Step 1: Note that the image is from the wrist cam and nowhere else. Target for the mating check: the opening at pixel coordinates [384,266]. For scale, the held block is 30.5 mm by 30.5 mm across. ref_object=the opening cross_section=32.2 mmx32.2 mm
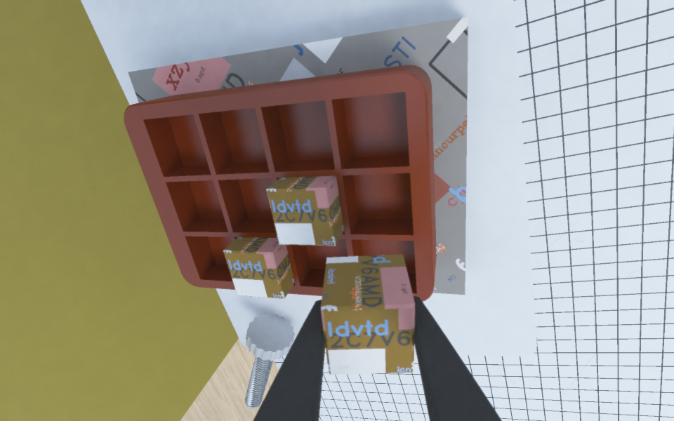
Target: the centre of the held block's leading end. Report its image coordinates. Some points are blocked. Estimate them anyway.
x=366, y=285
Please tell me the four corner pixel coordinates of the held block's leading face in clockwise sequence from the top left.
x=329, y=258, x=400, y=254, x=400, y=311, x=335, y=313
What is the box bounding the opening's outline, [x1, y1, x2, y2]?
[351, 239, 416, 293]
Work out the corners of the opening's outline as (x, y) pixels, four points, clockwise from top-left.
x=351, y=239, x=413, y=240, x=416, y=293, x=358, y=289
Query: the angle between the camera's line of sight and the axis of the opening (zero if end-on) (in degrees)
36°
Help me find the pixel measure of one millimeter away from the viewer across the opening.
1.6
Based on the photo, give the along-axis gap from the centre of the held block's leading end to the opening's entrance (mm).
36.5 mm
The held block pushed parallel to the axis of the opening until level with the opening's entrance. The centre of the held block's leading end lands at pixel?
x=381, y=242
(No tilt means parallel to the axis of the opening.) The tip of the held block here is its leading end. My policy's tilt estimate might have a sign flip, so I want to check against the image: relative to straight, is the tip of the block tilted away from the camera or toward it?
The tip is tilted away from the camera.
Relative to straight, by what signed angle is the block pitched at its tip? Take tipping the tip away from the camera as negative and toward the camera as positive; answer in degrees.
-5°
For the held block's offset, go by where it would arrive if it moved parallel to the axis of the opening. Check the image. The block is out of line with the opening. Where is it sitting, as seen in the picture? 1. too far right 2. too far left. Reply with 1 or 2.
2
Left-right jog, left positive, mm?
-5.2 mm
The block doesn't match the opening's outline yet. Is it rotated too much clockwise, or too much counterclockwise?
It's rotated too much clockwise.
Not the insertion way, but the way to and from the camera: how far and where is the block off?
13.8 mm too close to the camera
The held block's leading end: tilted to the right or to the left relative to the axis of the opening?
left
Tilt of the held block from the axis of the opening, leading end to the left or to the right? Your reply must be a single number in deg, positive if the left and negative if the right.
+13
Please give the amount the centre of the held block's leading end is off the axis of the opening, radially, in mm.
14.7 mm
